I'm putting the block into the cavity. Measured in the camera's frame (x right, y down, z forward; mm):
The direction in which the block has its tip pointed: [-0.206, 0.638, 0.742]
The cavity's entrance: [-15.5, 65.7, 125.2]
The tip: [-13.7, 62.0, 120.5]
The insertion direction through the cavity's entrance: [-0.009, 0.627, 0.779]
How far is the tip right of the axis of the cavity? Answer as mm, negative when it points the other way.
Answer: 1.8
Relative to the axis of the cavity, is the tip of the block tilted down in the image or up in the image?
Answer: down
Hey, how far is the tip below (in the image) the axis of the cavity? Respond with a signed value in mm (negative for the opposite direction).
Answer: 0.1
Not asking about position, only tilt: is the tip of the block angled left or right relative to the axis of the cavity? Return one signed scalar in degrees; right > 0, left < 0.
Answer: -11
